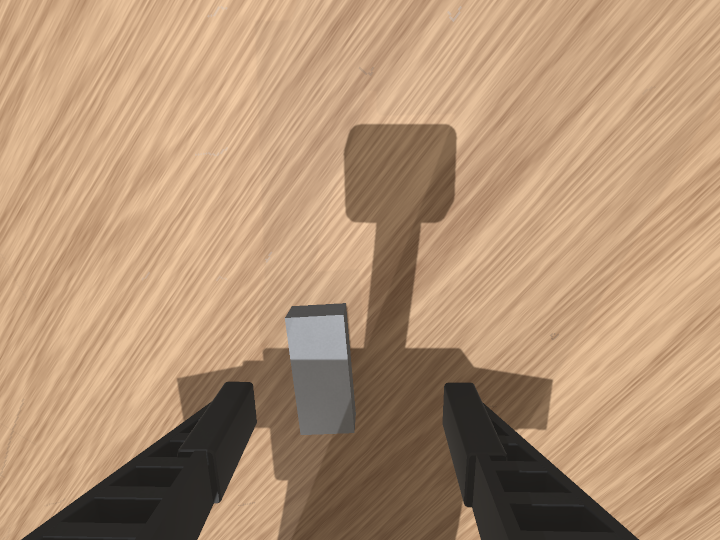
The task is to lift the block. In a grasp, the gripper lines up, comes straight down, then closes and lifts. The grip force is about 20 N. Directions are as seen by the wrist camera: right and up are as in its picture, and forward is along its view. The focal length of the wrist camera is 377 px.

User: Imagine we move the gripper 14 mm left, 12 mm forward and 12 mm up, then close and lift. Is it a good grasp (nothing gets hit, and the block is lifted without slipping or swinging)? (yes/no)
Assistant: yes
